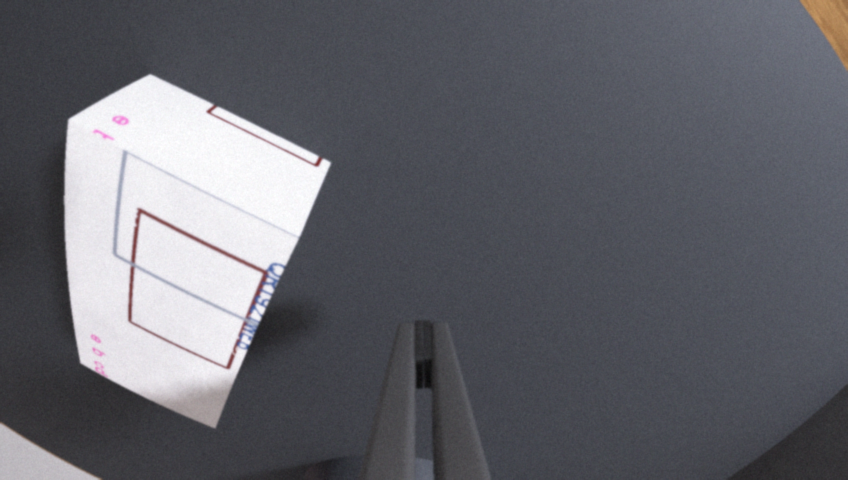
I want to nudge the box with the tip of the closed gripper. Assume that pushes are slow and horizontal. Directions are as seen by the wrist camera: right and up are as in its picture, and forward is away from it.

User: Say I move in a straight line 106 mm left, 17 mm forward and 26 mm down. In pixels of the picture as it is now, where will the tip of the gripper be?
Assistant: [169, 373]

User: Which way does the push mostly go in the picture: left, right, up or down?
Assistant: left

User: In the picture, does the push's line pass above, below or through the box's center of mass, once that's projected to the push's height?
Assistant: Below it

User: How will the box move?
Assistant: It slides, and turns clockwise by about 25° (seen from above).

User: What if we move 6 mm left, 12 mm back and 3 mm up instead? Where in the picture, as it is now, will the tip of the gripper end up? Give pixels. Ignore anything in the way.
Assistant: [401, 334]

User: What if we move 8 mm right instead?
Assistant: [449, 336]

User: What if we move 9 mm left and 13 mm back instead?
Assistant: [389, 346]
